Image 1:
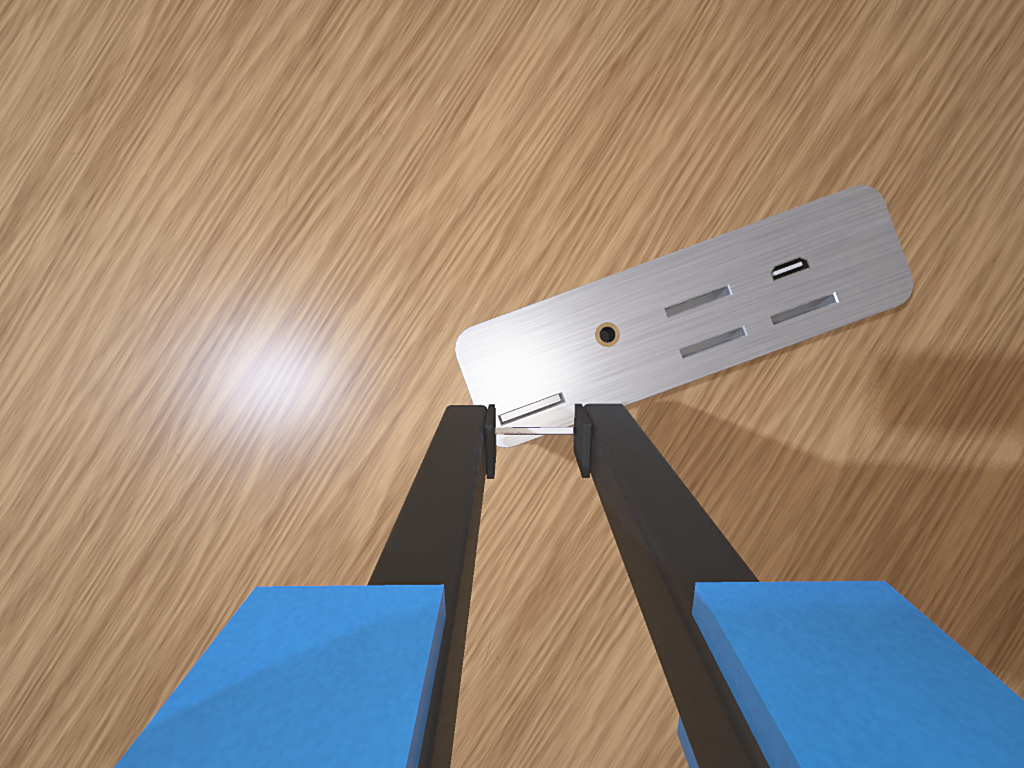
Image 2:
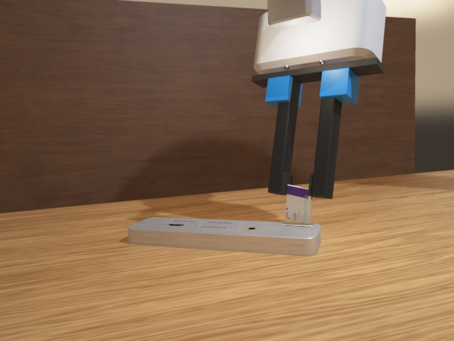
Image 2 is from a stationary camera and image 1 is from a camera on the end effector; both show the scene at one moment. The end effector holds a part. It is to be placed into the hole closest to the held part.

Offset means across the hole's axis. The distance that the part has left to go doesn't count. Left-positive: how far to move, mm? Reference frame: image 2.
1.0 mm

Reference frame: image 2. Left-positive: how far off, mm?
-1.0 mm

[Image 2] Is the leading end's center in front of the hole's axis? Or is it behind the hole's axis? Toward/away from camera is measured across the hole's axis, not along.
Behind

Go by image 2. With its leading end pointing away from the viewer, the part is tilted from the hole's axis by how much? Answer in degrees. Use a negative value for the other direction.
10

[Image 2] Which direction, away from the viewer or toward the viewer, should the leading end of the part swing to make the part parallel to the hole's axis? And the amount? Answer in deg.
Toward, 10 degrees

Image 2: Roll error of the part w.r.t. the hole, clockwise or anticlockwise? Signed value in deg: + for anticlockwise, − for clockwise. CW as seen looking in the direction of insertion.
-20

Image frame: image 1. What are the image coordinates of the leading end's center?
(541, 432)

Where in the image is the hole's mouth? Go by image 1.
(531, 408)

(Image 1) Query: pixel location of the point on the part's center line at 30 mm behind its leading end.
(534, 430)

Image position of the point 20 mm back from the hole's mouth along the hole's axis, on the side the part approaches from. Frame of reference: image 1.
(534, 412)

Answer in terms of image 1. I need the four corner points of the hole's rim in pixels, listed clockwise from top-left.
(498, 416), (561, 393), (564, 401), (501, 424)

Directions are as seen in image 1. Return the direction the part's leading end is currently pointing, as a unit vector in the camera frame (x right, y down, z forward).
[0.14, 0.12, 0.98]

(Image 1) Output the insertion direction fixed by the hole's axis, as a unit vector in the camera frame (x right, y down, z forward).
[0.00, 0.00, 1.00]

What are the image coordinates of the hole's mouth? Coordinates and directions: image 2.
(297, 225)

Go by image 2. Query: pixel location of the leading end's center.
(298, 221)

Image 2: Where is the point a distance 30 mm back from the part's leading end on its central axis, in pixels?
(299, 189)

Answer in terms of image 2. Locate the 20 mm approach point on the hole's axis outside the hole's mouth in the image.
(296, 203)

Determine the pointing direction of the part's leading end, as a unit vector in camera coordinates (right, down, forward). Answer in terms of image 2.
[0.01, 0.96, 0.28]

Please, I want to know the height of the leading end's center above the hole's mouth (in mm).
1.9 mm

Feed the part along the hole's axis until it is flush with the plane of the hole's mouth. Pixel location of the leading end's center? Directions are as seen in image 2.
(298, 223)

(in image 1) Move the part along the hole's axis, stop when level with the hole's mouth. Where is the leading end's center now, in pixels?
(541, 431)

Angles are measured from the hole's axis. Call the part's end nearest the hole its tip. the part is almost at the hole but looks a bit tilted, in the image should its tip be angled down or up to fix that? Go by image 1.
its tip should be angled up.

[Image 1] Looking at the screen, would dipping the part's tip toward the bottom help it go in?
No
